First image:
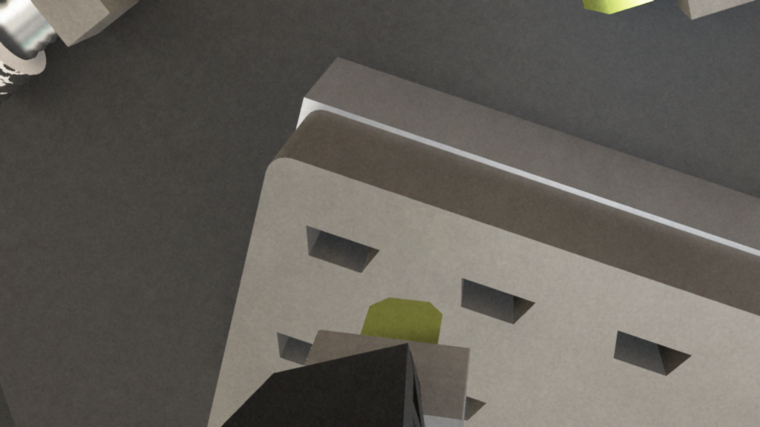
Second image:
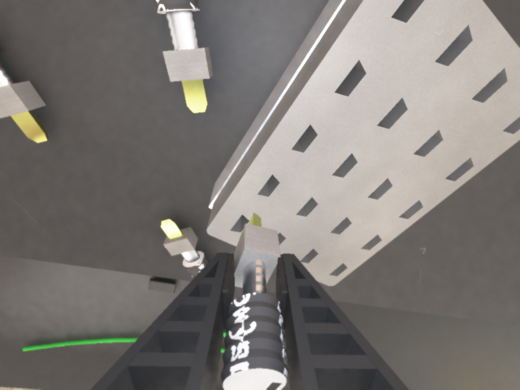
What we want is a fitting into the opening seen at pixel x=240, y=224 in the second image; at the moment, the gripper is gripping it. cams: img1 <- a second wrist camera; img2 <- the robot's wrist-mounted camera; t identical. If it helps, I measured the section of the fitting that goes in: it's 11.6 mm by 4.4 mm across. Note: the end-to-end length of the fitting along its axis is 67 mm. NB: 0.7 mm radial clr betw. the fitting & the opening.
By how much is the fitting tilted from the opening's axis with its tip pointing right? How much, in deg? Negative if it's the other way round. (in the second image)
0

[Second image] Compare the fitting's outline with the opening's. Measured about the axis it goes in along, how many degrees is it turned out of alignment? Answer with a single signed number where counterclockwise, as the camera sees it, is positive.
+15 degrees

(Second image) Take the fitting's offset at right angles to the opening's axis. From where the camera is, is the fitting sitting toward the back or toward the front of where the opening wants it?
front

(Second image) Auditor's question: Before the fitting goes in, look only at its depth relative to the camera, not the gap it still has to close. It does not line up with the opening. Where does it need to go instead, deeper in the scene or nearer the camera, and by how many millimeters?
Deeper in the scene, 12.5 mm
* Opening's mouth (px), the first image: (338, 251)
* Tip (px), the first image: (409, 305)
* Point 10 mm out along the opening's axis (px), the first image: (325, 281)
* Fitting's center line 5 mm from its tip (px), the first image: (404, 323)
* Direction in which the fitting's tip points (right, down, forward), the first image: [0.16, -0.46, 0.87]
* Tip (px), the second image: (253, 218)
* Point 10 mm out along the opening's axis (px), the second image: (239, 237)
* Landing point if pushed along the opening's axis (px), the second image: (253, 206)
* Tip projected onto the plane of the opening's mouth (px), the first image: (415, 276)
